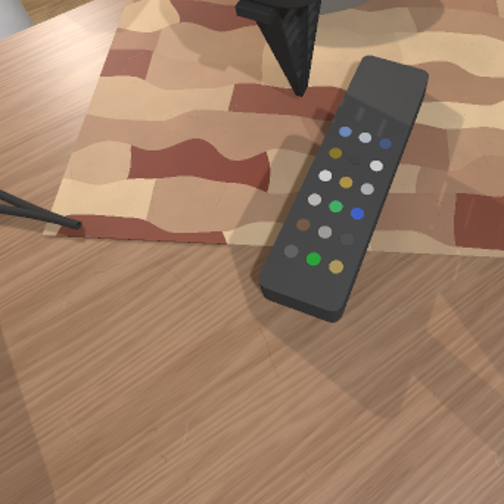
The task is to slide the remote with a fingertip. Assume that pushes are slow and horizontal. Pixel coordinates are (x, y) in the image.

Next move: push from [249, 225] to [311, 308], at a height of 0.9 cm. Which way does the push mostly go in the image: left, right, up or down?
down

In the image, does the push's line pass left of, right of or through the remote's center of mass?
Left of it

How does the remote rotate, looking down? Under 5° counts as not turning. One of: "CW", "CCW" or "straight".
CCW
